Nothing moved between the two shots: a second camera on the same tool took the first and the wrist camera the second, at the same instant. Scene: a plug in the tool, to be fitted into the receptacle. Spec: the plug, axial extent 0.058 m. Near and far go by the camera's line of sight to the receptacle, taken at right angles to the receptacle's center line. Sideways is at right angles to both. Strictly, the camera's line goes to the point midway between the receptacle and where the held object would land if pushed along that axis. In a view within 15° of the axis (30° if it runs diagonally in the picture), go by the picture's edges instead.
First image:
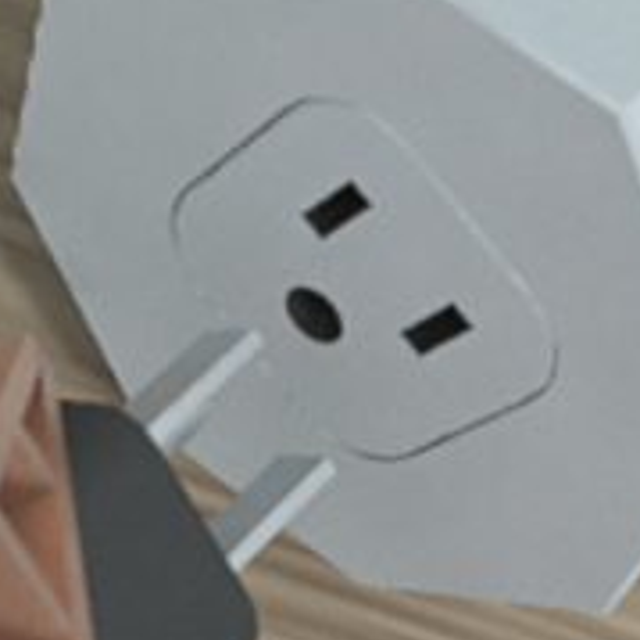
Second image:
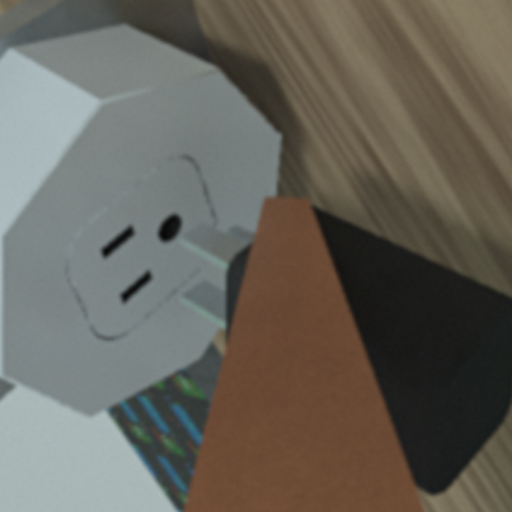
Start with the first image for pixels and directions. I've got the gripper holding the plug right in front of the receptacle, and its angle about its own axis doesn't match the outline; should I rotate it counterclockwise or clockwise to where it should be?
Rotate it 17.7° counterclockwise.
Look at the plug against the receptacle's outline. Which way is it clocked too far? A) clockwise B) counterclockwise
A
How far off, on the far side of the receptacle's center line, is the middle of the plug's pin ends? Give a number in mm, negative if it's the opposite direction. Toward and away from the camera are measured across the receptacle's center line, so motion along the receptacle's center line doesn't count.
+6.8
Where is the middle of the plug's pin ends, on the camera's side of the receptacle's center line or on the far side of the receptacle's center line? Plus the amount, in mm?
far side, 6.8 mm
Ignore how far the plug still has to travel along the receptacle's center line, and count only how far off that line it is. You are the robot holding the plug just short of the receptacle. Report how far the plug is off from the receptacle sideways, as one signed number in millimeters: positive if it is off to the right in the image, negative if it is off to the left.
-0.8 mm
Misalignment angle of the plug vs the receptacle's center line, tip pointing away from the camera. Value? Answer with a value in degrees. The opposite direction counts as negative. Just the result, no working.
-4.8
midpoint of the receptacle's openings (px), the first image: [351, 292]
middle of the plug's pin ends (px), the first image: [234, 398]
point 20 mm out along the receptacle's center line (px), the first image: [210, 437]
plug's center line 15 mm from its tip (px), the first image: [116, 511]
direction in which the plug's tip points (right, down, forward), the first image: [0.66, -0.62, 0.43]
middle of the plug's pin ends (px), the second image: [210, 249]
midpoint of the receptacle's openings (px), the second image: [147, 247]
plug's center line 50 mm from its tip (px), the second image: [438, 374]
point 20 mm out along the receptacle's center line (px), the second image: [215, 296]
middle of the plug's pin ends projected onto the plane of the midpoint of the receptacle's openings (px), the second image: [173, 224]
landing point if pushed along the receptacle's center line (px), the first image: [309, 321]
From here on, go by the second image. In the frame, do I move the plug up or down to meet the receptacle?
down
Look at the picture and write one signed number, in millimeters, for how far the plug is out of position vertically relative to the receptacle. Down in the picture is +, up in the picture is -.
-6.3 mm
